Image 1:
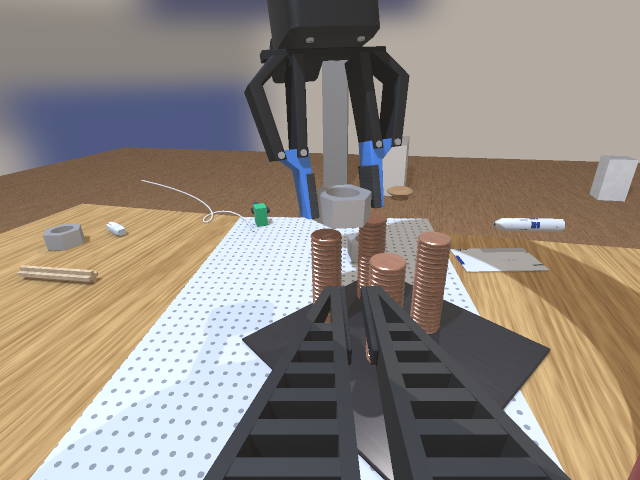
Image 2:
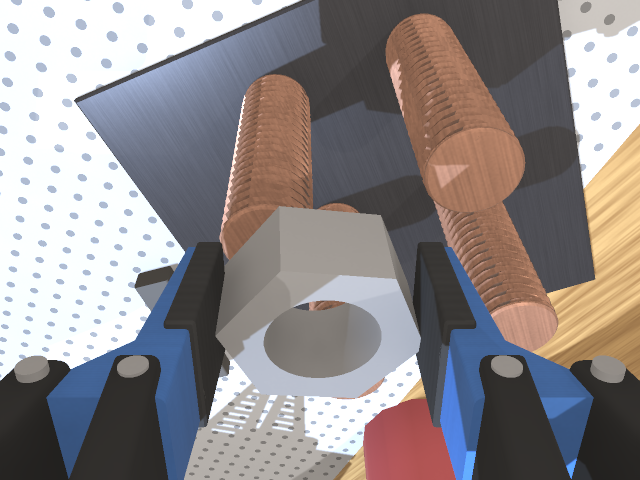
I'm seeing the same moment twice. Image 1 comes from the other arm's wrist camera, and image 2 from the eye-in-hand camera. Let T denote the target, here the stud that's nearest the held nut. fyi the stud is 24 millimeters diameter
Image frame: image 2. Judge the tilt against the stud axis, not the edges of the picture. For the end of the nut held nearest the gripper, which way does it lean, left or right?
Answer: right
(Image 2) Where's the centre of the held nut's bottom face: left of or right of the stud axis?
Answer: right
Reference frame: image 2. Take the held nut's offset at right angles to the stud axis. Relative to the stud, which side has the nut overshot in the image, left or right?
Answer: Right
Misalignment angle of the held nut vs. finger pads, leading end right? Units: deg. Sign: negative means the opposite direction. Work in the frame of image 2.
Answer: -3.9
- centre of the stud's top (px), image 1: (326, 234)
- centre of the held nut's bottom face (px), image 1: (341, 218)
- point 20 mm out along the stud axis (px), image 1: (325, 208)
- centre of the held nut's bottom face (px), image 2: (316, 274)
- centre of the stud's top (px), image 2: (267, 244)
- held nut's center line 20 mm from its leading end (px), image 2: (322, 340)
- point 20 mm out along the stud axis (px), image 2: (263, 301)
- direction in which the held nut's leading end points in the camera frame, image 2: [-0.07, -0.64, 0.76]
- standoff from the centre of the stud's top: 10.9 mm
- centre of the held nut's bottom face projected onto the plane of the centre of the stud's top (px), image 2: (315, 245)
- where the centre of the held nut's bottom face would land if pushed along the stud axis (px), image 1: (341, 232)
